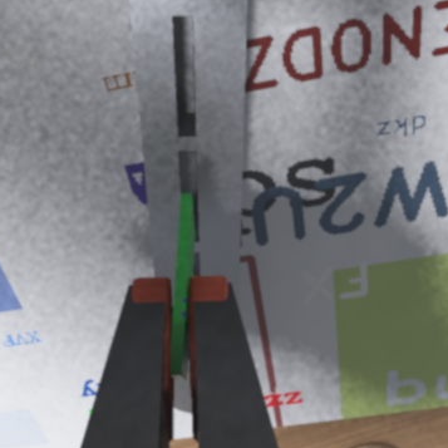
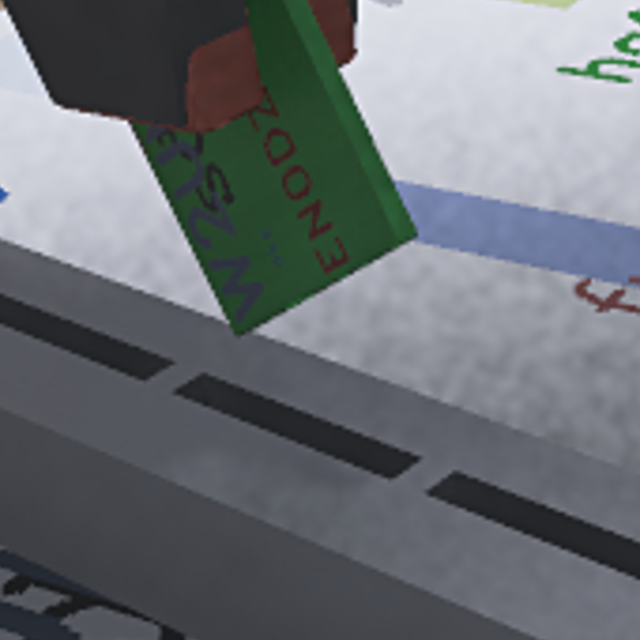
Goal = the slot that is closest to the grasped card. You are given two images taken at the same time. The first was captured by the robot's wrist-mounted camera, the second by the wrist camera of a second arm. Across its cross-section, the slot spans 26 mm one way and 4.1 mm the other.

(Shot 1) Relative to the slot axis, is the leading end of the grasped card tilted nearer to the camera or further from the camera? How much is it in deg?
35° nearer
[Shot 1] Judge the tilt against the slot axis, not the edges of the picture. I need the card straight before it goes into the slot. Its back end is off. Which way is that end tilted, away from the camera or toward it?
Away from the camera.
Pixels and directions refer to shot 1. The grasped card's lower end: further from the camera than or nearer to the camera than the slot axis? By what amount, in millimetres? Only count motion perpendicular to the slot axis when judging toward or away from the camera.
6 mm nearer
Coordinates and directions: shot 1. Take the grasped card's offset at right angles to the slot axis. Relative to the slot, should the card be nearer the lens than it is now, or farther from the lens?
Farther
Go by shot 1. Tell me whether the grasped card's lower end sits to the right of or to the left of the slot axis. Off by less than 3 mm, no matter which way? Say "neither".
neither
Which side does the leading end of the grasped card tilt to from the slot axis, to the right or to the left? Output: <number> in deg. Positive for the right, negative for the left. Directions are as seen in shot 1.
5
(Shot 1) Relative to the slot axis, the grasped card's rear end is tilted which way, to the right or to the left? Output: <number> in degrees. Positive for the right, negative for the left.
-5
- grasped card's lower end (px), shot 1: [188, 214]
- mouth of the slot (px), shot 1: [189, 199]
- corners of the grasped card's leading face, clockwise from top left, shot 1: [180, 192], [192, 193], [195, 232], [186, 232]
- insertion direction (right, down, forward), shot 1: [0.00, -0.54, 0.84]
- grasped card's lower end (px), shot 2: [323, 290]
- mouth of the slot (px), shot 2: [293, 424]
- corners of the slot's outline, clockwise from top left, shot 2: [170, 392], [203, 372], [424, 458], [391, 480]
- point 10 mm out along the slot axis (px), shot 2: [277, 319]
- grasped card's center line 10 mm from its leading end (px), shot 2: [265, 172]
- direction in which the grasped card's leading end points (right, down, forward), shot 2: [0.43, 0.88, 0.20]
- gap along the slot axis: 14 mm
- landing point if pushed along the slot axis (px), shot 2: [343, 442]
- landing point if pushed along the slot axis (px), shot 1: [187, 178]
